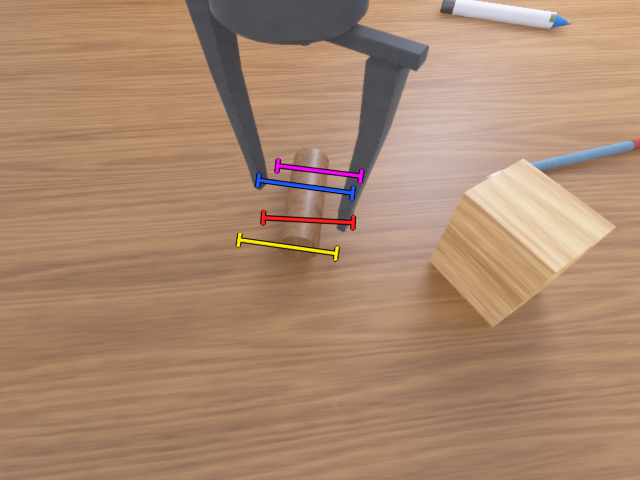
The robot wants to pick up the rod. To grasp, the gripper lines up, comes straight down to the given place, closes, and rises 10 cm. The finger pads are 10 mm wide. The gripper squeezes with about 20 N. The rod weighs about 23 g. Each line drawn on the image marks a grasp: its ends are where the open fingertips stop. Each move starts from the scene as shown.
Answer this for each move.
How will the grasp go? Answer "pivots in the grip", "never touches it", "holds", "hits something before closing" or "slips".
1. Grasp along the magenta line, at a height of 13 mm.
holds
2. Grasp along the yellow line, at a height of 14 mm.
holds
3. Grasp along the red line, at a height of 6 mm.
holds
